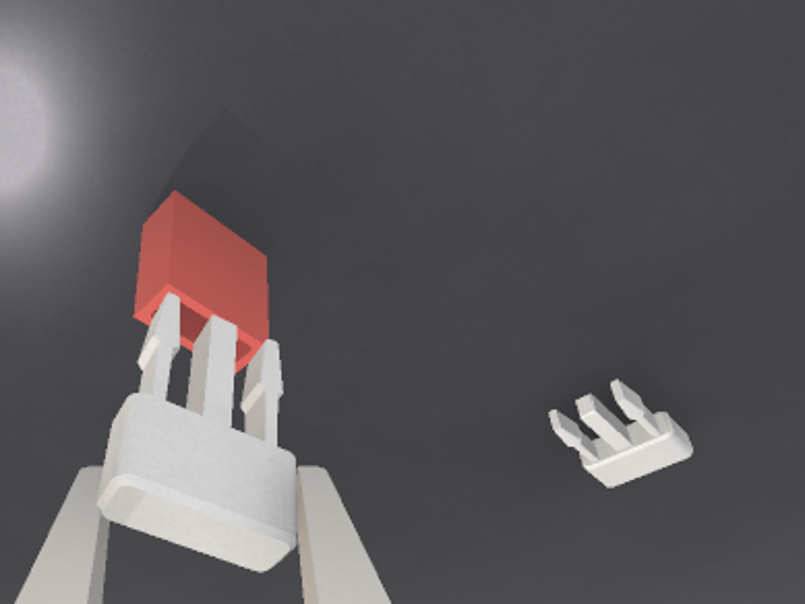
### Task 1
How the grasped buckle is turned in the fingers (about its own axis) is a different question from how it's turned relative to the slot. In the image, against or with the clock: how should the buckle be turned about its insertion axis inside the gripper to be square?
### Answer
against the clock

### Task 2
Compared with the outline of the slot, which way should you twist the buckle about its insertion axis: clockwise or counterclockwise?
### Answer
Twist it clockwise.

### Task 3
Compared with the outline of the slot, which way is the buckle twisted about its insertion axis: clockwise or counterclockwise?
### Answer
It's twisted counterclockwise.

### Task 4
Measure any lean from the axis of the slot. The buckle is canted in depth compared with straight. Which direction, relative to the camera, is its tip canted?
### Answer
Away from the camera

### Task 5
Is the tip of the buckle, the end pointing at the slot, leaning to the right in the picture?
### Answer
Yes

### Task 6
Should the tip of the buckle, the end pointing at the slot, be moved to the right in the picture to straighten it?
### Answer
No

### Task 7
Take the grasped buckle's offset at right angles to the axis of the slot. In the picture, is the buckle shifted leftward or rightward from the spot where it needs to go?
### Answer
It's shifted rightward.

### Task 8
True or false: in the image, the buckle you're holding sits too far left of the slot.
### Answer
False

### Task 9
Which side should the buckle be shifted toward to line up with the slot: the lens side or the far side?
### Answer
the far side

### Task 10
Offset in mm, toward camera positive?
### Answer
27.0 mm

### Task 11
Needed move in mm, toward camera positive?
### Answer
-27.0 mm
